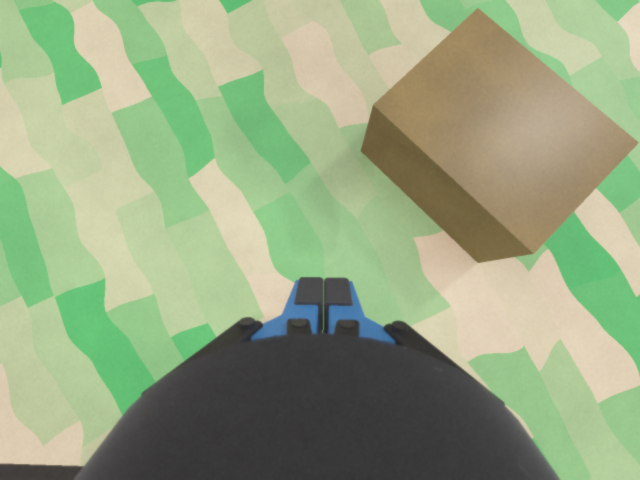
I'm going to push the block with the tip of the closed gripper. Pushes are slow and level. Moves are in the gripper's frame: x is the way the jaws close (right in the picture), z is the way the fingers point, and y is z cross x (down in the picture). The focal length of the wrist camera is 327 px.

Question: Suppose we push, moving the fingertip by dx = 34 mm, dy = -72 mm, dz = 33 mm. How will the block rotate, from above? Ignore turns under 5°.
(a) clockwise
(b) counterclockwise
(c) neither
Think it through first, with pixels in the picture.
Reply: The push goes from (323, 301) to (403, 122).
In the picture, it goes mostly up.
The center of mass is at (477, 147). Projected to the push's height, it's at (483, 142).
The push's line passes left of the center of mass.
Pushing up, left of the center of mass, turns it clockwise.
Answer: a

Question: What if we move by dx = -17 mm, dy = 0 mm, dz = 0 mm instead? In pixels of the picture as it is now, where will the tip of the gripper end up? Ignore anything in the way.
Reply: (282, 300)

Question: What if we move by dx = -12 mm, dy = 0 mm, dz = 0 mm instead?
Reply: (294, 301)

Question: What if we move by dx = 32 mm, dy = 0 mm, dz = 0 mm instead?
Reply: (400, 303)

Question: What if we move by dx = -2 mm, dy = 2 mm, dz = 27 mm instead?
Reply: (320, 280)

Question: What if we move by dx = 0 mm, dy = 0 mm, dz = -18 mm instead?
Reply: (323, 325)

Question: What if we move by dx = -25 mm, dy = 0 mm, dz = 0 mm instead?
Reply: (262, 300)

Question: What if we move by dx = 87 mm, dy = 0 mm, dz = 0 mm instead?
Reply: (537, 306)
